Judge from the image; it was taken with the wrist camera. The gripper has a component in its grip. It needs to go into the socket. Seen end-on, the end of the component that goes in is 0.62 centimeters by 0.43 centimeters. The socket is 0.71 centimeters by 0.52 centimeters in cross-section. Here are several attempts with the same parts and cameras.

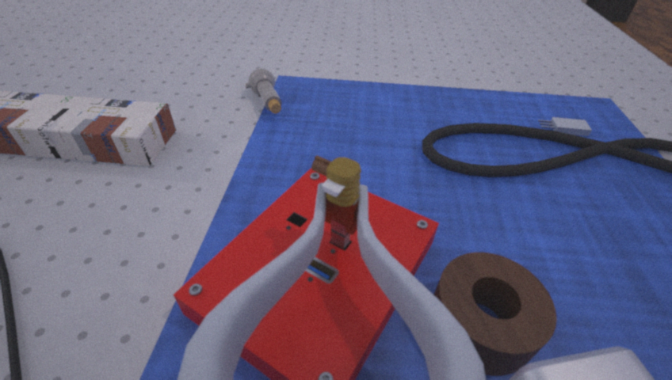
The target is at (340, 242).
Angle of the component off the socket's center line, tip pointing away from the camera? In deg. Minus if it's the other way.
0

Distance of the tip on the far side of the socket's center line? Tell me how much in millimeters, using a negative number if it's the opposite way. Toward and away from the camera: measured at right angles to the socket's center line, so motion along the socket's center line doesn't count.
-0.3

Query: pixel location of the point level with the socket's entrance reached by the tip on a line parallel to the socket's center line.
(340, 242)

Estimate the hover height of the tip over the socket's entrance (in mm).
0.2

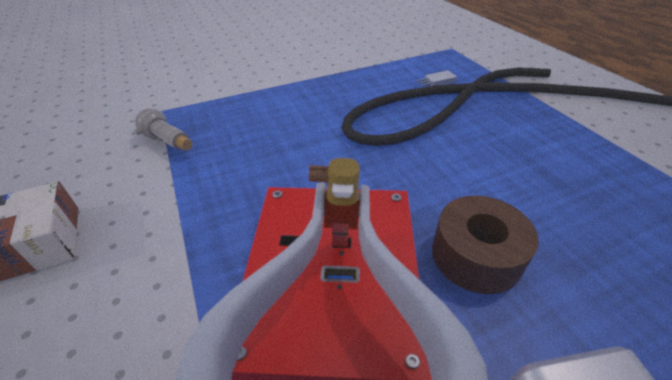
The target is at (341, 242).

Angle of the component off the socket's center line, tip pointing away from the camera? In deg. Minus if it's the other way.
0

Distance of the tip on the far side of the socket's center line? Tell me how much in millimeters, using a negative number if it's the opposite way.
-2.2

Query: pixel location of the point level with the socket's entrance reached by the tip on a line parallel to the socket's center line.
(339, 246)

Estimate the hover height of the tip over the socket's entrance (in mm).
2.8

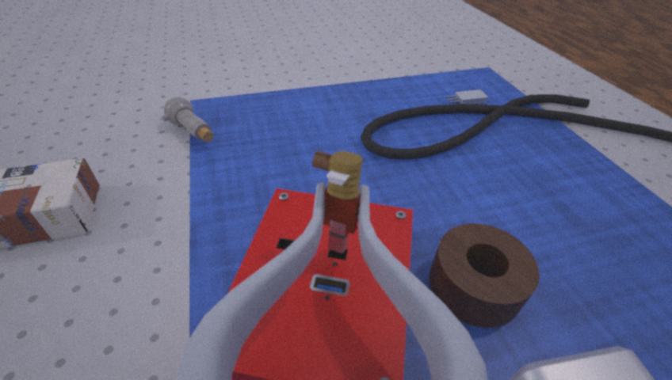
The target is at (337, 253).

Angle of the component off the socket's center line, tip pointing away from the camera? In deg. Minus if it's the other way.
-12

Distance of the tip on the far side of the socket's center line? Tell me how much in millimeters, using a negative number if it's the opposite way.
-3.6

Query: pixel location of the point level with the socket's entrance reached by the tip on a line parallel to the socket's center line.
(336, 260)

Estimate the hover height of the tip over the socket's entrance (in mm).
8.1

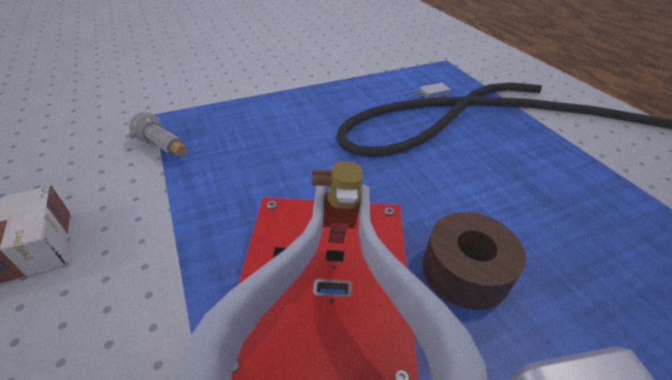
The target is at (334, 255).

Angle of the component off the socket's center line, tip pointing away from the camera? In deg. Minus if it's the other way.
5

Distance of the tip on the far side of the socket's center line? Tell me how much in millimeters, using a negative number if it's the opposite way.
2.3

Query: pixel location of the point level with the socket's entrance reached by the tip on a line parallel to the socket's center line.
(335, 251)

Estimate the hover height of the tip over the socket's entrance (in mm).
8.1

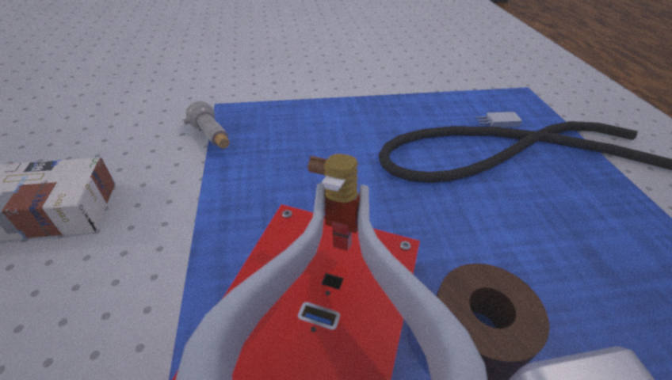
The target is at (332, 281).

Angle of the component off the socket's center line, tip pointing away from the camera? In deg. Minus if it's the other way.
-6

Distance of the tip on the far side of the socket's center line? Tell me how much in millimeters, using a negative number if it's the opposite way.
10.1

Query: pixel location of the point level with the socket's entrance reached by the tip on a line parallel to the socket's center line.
(341, 260)

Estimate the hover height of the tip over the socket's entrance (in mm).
9.7

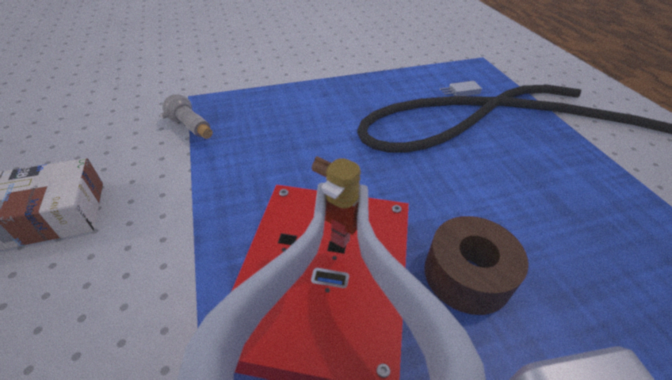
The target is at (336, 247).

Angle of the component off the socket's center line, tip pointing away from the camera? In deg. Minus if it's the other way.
0

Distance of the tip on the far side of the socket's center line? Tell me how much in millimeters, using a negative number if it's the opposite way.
-4.0

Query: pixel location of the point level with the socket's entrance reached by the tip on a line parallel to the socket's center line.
(339, 255)

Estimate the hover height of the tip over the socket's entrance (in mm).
9.8

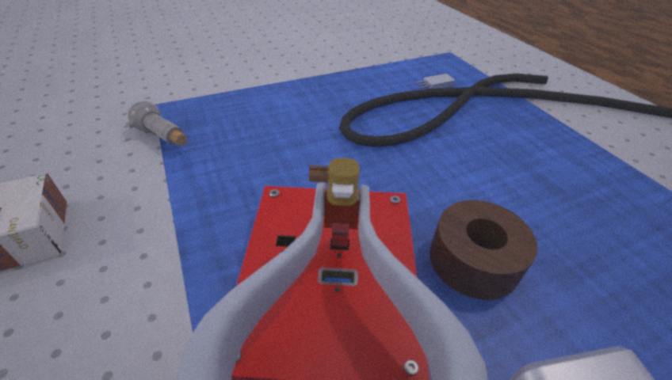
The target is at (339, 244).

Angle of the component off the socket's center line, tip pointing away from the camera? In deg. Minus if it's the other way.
0

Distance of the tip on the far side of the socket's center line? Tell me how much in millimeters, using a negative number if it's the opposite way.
0.0

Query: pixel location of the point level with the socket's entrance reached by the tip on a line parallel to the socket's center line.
(339, 244)

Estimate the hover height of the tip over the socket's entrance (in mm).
1.2

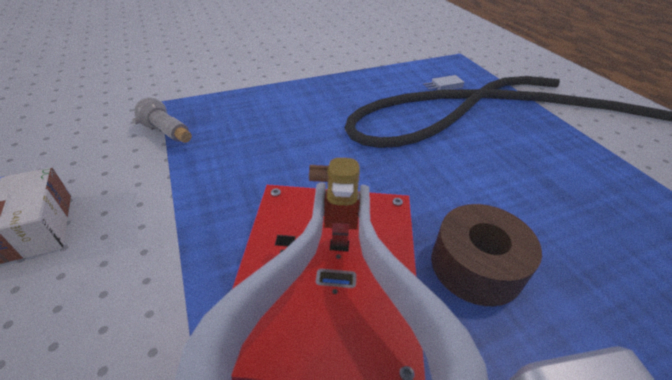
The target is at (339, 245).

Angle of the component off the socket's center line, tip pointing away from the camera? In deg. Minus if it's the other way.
-1

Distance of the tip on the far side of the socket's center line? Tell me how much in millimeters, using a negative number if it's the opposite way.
1.2

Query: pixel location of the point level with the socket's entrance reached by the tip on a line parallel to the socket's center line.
(339, 242)

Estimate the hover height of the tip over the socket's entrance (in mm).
0.2
